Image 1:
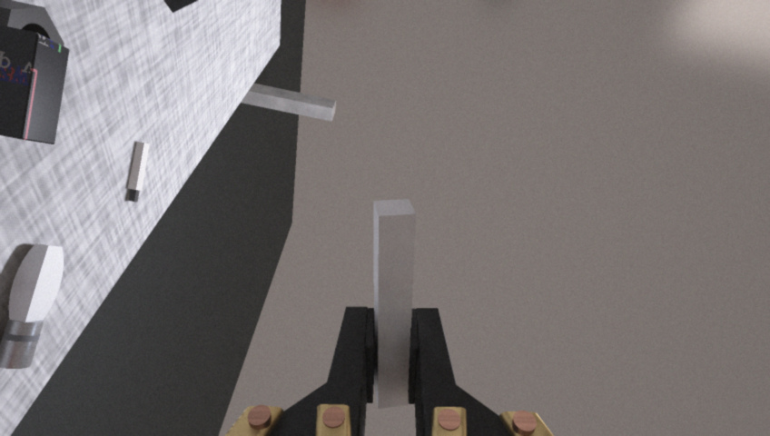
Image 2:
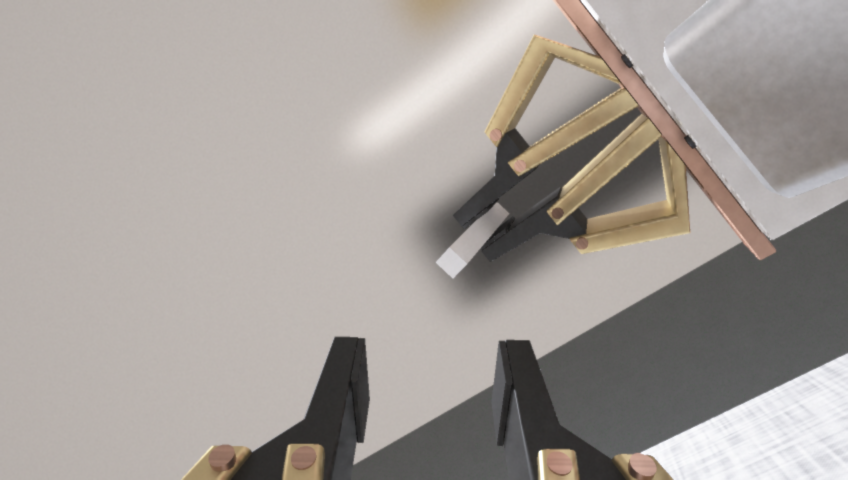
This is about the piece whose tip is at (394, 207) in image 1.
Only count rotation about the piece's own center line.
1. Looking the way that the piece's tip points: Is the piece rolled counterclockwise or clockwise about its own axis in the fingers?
Clockwise
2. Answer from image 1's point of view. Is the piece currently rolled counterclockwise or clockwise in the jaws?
Counterclockwise
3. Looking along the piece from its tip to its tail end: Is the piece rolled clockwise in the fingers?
No
